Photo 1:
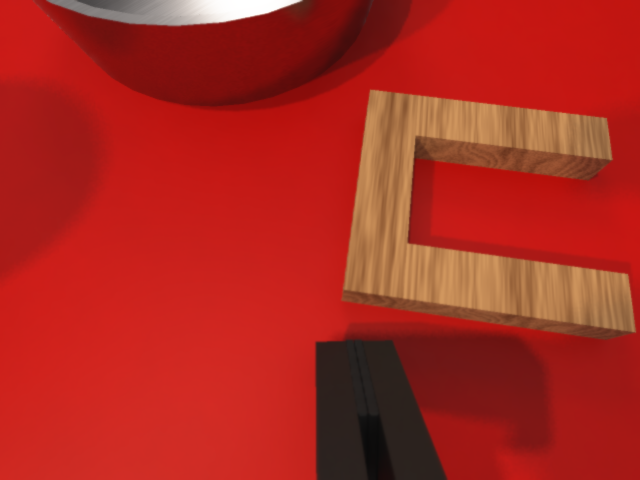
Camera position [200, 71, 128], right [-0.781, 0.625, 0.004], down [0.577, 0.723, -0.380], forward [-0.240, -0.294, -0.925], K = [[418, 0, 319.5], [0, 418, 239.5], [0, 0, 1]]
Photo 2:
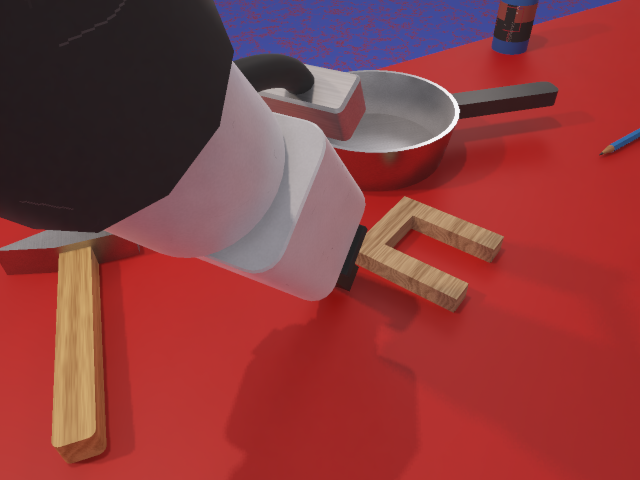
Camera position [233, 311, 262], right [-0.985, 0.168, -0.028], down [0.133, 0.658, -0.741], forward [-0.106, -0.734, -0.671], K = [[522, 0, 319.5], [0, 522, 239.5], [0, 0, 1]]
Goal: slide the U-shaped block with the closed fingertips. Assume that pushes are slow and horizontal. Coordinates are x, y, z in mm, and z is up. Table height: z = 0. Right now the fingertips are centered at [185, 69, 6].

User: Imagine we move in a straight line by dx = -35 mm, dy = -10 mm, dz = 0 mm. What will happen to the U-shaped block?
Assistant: It slides along with almost no turn.

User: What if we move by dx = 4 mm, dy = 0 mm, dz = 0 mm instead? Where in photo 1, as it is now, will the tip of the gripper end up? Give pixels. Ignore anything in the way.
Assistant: [342, 376]

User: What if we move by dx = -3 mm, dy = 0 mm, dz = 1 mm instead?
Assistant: [362, 359]
